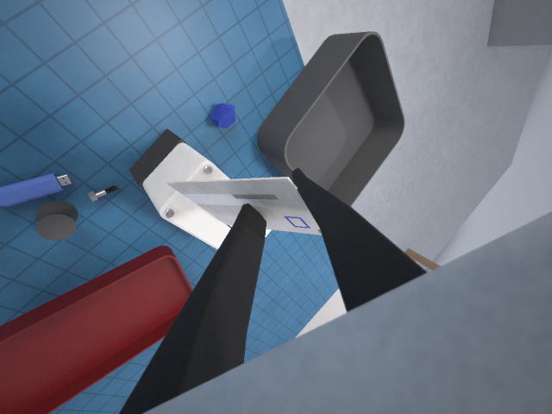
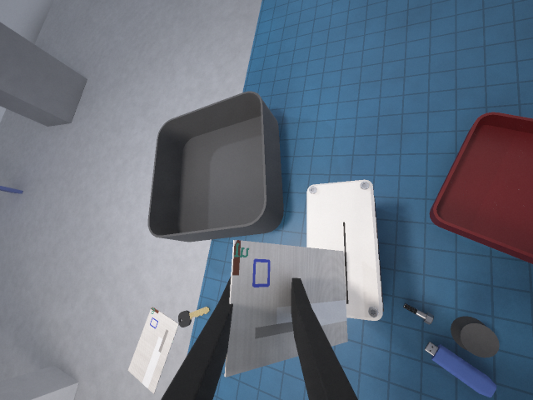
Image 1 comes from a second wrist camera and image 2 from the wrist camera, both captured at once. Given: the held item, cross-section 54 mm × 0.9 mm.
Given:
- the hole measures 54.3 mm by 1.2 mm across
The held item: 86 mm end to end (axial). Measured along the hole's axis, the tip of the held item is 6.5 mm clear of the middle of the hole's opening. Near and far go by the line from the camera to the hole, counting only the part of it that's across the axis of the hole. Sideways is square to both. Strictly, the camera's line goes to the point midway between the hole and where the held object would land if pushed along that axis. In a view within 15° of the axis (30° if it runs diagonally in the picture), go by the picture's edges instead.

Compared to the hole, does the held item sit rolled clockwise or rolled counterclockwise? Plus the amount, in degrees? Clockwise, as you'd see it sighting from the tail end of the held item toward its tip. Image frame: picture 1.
0 degrees
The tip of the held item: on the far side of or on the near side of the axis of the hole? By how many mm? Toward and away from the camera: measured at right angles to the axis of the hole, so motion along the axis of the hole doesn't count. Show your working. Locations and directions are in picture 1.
Tip at (199, 205), hole at (215, 216)
Gap along the axis ≈ 6.5 mm
Pushed straight in, it lands at (196, 201)
Its miss has a component of 24.1 px to the near side
Scale that way ≈ 1.18 px/mm
Offset = 24.1 / 1.18 = 20.4 mm
Answer: Near side, 20.4 mm
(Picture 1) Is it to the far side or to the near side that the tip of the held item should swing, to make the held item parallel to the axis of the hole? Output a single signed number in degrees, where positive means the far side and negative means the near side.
-6
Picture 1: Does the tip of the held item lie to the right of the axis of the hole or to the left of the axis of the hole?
Left
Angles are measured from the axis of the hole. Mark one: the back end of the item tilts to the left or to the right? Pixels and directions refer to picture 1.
right
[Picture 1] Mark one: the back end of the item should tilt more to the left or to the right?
left
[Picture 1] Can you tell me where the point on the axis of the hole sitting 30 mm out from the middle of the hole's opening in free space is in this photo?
(234, 237)
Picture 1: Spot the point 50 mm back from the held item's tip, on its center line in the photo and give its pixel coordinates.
(256, 208)
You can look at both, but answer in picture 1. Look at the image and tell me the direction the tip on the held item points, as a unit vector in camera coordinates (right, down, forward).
[-0.80, -0.03, 0.60]
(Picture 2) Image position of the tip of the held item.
(345, 294)
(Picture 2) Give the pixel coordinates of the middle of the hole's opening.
(345, 261)
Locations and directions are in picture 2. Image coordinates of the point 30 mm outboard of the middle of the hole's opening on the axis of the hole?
(339, 259)
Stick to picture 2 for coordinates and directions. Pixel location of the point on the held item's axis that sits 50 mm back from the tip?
(289, 298)
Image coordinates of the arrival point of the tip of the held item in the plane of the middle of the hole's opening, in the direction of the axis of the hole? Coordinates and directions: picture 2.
(346, 293)
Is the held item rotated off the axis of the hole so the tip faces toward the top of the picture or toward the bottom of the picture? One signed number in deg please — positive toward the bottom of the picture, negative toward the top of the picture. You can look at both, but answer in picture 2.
0
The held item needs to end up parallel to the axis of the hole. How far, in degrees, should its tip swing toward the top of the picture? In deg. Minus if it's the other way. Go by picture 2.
0
